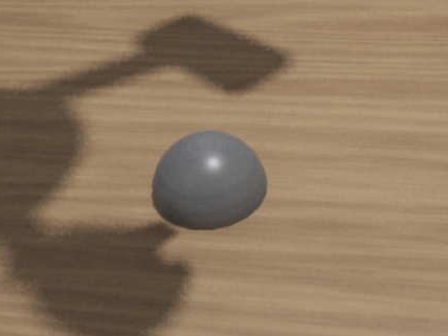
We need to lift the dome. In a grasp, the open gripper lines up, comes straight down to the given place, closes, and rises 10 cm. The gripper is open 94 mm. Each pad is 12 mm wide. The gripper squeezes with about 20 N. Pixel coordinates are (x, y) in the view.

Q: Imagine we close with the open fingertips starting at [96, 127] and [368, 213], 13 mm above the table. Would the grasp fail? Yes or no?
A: Yes
